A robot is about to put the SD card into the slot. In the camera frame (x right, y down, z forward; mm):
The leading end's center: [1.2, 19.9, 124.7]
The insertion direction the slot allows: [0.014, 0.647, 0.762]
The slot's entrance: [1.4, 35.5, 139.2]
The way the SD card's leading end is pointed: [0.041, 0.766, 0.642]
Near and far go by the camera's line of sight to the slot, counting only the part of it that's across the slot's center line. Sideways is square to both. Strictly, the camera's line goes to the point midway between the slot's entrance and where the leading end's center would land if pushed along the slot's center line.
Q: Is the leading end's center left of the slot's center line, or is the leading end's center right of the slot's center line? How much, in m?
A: right, 0.0001 m
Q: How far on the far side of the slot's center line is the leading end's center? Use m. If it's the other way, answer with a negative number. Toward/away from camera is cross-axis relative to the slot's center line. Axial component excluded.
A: 0.0025
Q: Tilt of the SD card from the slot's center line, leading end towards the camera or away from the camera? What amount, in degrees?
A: towards, 10°
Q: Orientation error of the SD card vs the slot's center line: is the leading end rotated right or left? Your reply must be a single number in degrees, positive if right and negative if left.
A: 1
